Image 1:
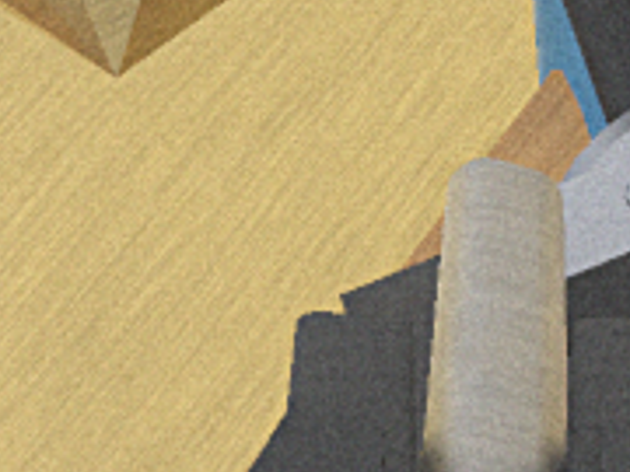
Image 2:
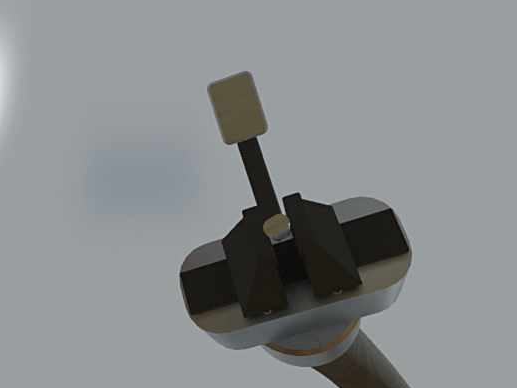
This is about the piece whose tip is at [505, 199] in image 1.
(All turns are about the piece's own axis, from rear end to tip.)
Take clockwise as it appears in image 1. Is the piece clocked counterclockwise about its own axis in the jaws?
No
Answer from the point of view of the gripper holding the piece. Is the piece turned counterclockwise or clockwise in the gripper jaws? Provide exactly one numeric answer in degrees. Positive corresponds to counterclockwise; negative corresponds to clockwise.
-15
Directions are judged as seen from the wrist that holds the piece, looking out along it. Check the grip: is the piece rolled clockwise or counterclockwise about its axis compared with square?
Clockwise
